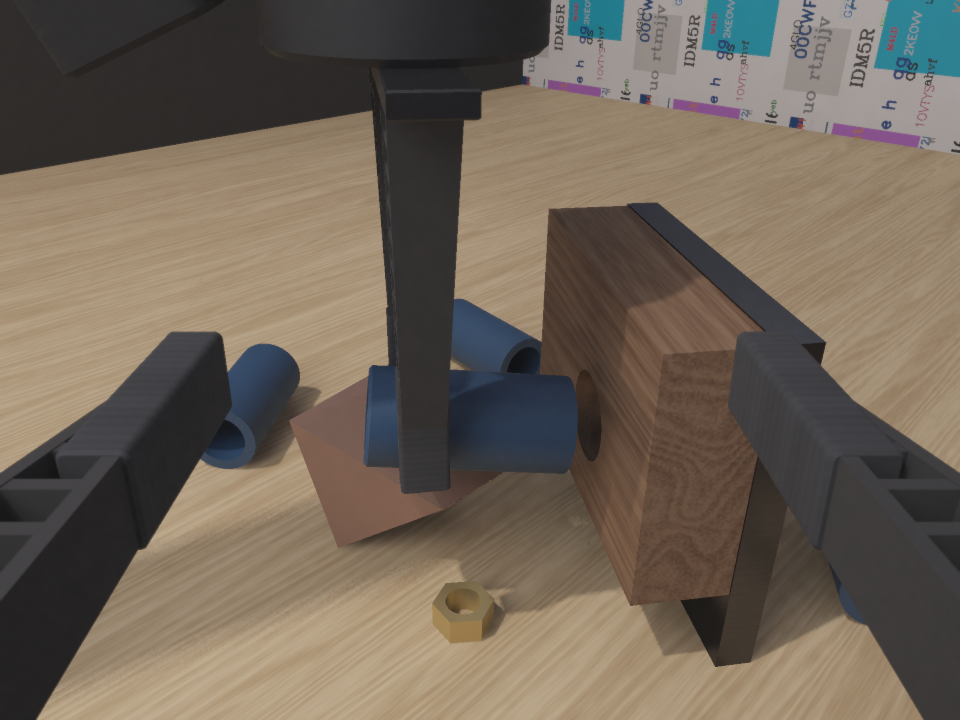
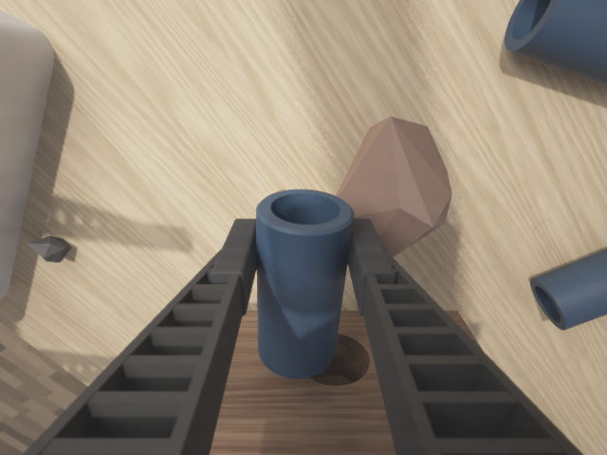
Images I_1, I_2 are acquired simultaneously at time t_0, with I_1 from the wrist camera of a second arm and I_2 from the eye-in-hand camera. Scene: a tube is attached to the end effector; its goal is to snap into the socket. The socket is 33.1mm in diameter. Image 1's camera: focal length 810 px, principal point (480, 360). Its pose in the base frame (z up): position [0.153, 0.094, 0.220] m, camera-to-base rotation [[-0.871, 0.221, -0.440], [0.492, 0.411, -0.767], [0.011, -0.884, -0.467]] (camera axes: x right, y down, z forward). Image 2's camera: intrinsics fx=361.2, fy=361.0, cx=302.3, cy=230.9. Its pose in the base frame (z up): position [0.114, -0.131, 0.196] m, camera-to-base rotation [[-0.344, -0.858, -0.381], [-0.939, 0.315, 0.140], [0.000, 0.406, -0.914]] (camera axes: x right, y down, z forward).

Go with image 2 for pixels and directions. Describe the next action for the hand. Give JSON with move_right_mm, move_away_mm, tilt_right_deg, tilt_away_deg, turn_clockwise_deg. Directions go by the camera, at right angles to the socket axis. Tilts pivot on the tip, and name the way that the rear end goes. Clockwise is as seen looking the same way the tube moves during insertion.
{"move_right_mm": 16.2, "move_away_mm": 8.4, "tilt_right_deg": -3, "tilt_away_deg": 6, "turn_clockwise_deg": 0}
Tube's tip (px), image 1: (564, 424)
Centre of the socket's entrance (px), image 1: (587, 415)
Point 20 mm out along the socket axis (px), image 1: (532, 419)
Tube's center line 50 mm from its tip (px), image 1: (414, 417)
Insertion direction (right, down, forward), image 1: [0.99, -0.07, 0.15]
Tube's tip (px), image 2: (296, 346)
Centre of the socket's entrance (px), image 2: (333, 357)
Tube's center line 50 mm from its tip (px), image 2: (302, 247)
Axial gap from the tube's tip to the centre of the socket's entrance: 13.4 mm
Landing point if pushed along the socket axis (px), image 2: (296, 369)
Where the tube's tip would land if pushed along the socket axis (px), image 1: (602, 421)

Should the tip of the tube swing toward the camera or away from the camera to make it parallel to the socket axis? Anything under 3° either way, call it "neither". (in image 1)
neither

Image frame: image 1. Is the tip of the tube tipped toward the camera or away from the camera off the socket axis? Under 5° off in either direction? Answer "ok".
ok

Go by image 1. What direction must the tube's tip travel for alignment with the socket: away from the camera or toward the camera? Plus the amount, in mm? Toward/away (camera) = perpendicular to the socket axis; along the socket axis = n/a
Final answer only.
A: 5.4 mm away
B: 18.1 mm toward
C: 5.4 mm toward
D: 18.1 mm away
D

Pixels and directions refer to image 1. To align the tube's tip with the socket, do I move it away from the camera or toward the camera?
Away
